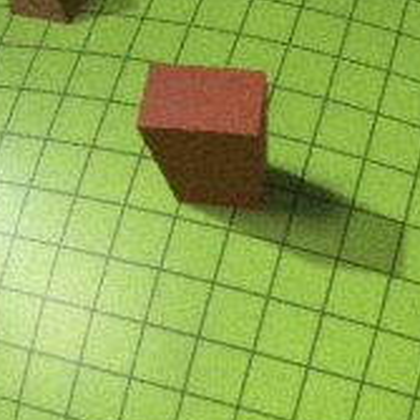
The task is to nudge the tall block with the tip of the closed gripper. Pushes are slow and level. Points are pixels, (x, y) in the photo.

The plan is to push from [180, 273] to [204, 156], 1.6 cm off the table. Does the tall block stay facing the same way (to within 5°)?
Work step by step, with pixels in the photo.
In the photo, it goes mostly up.
The center of mass is at [213, 146]. Projected to the push's height, it's at [218, 166].
The push's line passes left of the center of mass.
Pushing up, left of the center of mass, turns it clockwise.
Answer: No
